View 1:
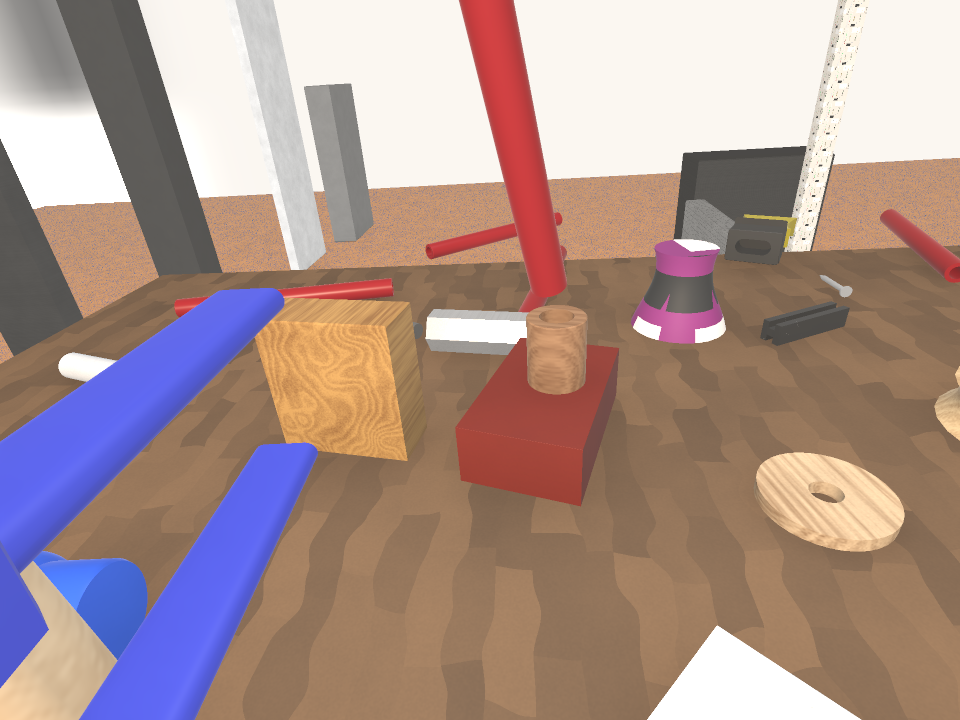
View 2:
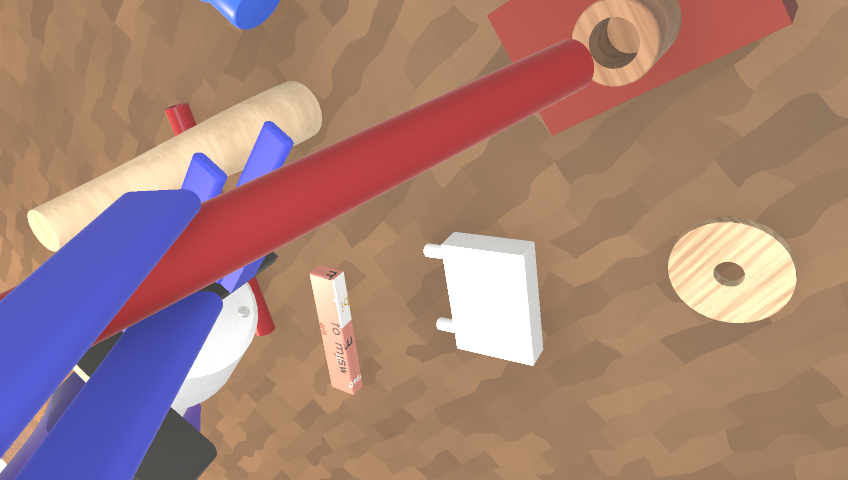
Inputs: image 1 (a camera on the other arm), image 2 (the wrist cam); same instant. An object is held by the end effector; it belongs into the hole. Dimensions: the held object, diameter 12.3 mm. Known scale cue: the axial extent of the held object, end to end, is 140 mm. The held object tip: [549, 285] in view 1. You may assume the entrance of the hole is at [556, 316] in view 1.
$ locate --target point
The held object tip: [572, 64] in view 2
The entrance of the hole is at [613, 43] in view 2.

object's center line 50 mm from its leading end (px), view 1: [516, 140]
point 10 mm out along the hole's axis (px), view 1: [556, 289]
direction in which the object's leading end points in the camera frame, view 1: [0.26, 0.69, 0.67]
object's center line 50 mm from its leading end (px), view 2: [415, 141]
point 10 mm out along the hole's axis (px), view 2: [601, 53]
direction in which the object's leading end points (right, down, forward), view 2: [0.74, -0.44, 0.51]
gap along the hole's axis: 14 mm
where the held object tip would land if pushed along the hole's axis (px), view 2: [589, 51]
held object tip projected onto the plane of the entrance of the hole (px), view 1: [549, 322]

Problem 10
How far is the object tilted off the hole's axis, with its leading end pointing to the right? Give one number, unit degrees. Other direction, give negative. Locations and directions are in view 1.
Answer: 10

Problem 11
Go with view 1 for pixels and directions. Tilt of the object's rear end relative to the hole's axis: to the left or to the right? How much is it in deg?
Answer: left, 10°

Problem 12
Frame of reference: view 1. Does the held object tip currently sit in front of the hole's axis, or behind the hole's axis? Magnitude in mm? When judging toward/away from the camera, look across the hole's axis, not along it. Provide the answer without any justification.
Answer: in front, 6 mm

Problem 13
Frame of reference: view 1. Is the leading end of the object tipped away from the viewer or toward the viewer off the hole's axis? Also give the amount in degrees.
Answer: away, 16°

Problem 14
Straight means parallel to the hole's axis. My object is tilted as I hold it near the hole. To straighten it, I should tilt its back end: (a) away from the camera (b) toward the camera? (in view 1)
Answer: a

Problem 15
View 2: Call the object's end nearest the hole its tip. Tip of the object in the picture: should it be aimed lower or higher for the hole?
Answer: lower

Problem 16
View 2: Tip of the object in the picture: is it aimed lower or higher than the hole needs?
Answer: higher
